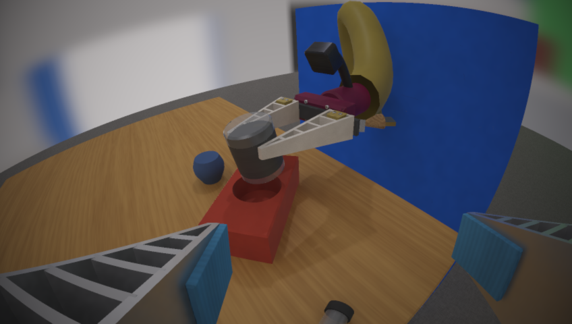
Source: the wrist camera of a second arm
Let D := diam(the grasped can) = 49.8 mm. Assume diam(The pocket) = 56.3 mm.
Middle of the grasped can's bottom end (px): (263, 169)
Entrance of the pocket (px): (256, 186)
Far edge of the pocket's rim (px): (255, 172)
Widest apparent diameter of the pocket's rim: 50 px
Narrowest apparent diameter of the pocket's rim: 30 px
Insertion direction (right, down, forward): [0.06, 0.85, 0.52]
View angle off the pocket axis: 53.7 degrees
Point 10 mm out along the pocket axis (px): (255, 178)
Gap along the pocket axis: 18 mm
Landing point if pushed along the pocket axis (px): (264, 182)
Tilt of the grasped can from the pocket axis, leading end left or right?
Right
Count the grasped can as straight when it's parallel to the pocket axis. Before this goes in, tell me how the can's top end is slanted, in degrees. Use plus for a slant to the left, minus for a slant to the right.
+10.5°
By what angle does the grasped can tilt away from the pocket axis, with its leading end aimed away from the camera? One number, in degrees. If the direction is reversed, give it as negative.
5.5
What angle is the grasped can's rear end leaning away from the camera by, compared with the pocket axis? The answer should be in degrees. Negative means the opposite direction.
-5.5
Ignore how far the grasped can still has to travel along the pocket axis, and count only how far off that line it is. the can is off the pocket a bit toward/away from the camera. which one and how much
away, 5 mm
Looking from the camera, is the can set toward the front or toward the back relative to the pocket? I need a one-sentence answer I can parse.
It is set toward the back.
